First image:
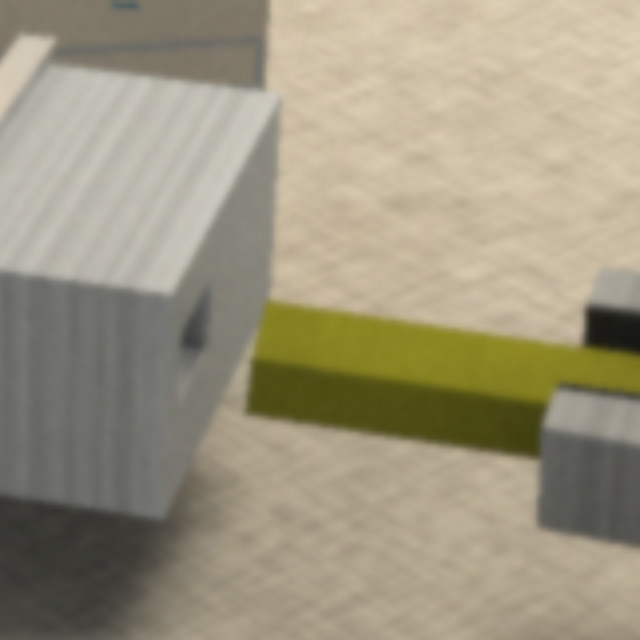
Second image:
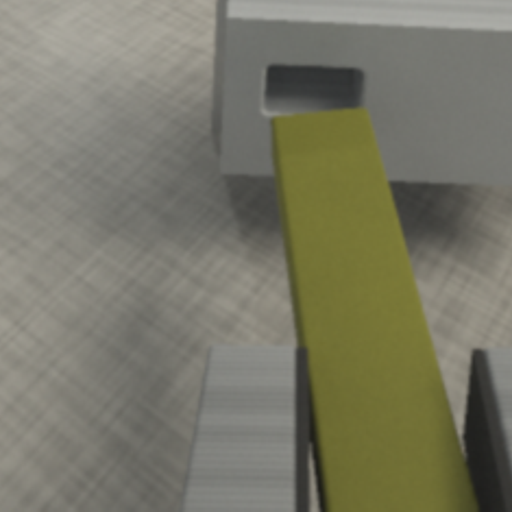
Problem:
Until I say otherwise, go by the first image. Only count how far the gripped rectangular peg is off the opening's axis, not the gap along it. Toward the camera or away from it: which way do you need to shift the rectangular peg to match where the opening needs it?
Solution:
Toward
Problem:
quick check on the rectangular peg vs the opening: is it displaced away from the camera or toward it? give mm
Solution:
away from the camera, 1.1 mm
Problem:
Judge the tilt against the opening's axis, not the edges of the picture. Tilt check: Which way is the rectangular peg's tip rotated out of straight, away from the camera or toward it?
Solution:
The tip is rotated 7° toward the camera.
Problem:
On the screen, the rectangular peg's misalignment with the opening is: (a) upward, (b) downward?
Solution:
(b) downward
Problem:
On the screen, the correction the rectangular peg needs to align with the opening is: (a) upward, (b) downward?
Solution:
(a) upward
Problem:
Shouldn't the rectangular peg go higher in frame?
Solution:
Yes
